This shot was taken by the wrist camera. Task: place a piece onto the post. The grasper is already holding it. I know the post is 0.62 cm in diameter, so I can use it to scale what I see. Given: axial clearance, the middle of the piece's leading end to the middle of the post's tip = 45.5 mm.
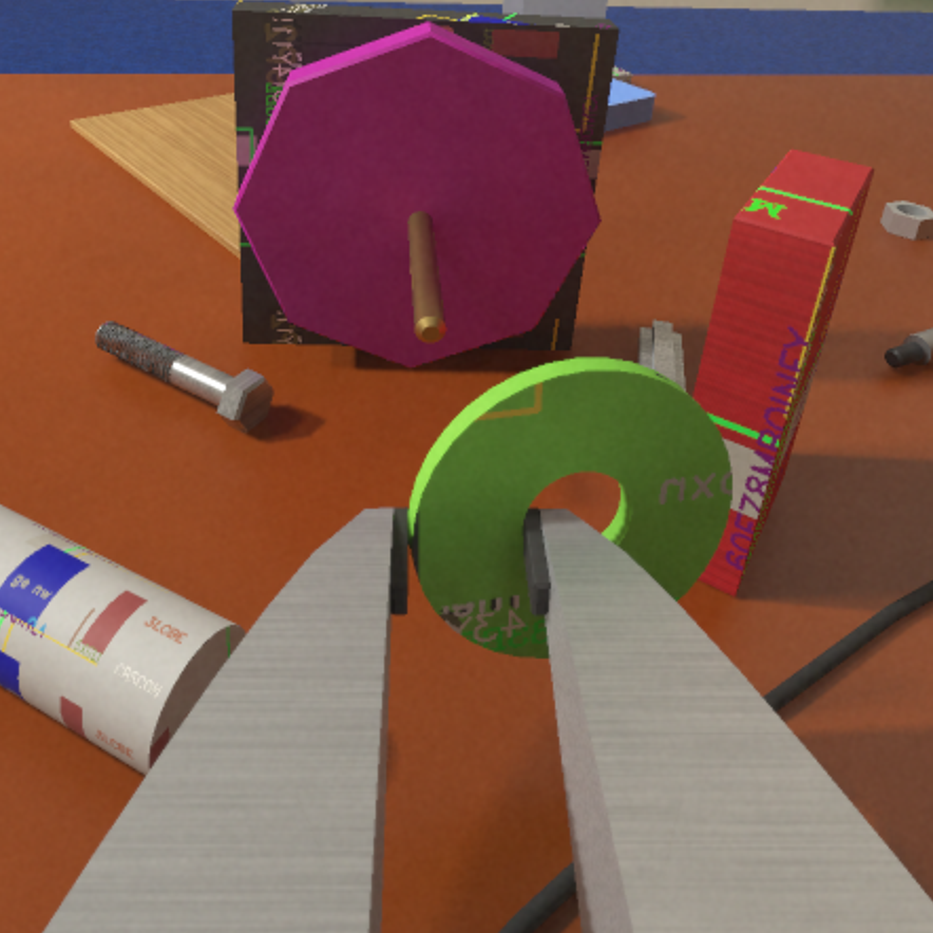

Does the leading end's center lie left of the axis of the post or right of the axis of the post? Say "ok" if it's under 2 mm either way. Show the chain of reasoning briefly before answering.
Leading end at (568, 504), post at (430, 333)
Gap along the axis ≈ 45.5 mm
Pushed straight on, it lands at (523, 337)
Its miss has a component of 90.5 px right
Scale that way ≈ 5.12 px/mm
Offset = 90.5 / 5.12 = 17.7 mm
Answer: Right

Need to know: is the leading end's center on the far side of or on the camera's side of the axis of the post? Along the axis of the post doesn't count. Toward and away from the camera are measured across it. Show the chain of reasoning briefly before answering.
Leading end at (568, 504), post at (430, 333)
Gap along the axis ≈ 45.5 mm
Pushed straight on, it lands at (523, 337)
Its miss has a component of 19.5 px away from the camera
Scale that way ≈ 4.32 px/mm
Offset = 19.5 / 4.32 = 4.5 mm
Answer: Far side

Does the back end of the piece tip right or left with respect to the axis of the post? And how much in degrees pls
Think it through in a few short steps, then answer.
Leading end at (568, 504)
10 mm back along its center line: (593, 548)
If it were straight, that would be at (581, 556)
The difference has a component of 12.4 px right
At about 7.22 px/mm, that's 12.4 / 7.22 = 1.7 mm
Its back end leans asin(1.7 / 10) = 10° that way, so its leading end points left
Answer: Right, 10 deg

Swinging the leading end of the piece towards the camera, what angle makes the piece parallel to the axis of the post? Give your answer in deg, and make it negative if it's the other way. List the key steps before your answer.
Leading end at (568, 504)
10 mm back along its center line: (593, 548)
If it were straight, that would be at (581, 556)
The difference has a component of 5.1 px towards the camera
At about 5.25 px/mm, that's 5.1 / 5.25 = 1.0 mm
Its back end leans asin(1.0 / 10) = 6° that way, so its leading end points away from the camera
Answer: 6

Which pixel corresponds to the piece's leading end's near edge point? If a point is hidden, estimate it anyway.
(543, 363)

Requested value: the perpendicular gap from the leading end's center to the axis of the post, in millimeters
18.2 mm

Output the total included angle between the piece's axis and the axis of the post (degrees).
11 deg
